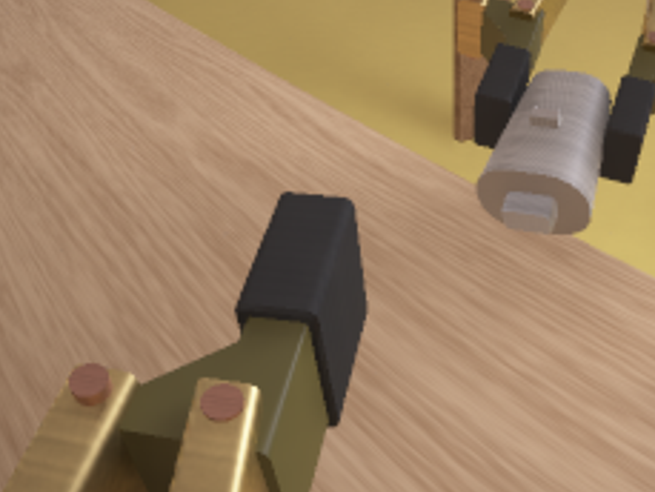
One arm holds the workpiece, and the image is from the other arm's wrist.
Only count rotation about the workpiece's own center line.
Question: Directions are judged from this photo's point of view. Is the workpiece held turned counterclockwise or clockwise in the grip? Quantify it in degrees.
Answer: 12 degrees counterclockwise

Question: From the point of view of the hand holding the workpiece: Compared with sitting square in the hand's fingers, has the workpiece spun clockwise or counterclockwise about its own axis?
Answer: clockwise

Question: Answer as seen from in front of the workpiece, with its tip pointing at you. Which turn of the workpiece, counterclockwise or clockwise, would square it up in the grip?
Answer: clockwise

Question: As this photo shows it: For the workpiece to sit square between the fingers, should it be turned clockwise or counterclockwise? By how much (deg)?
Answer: 12 degrees clockwise
